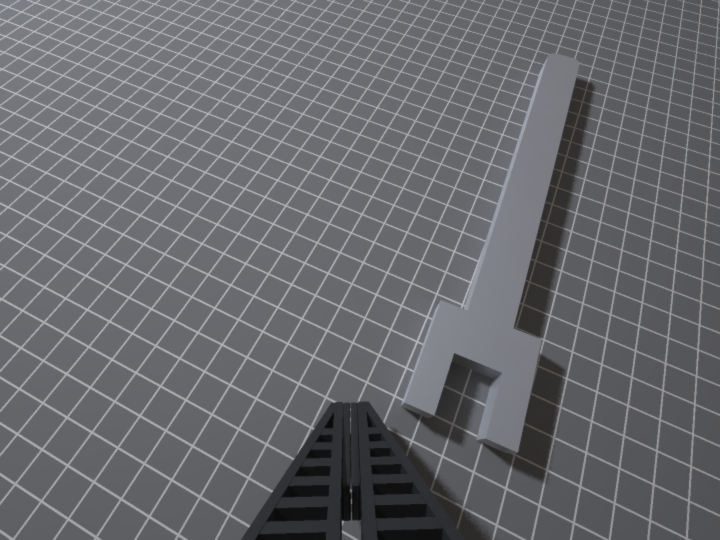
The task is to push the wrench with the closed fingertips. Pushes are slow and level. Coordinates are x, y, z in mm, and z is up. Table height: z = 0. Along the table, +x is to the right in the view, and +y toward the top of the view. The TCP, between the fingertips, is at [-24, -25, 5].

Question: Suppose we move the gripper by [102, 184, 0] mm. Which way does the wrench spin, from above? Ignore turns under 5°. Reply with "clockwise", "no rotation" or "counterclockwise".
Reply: no rotation
